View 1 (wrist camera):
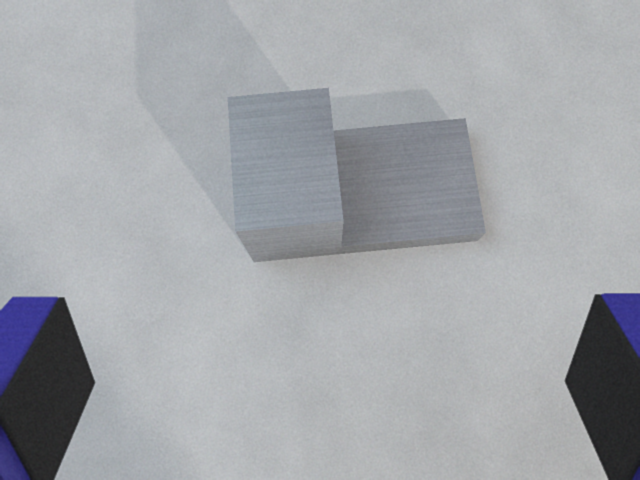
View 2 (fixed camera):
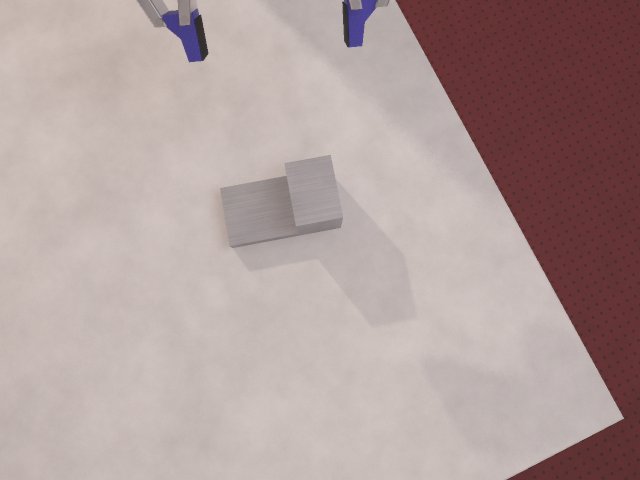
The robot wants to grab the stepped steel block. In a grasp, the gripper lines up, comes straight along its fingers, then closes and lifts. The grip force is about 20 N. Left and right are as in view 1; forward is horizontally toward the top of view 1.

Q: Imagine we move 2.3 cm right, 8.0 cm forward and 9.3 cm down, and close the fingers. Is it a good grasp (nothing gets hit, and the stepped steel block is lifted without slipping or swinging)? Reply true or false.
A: false

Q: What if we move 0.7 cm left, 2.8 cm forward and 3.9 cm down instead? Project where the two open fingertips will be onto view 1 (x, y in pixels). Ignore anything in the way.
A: (129, 244) and (472, 242)
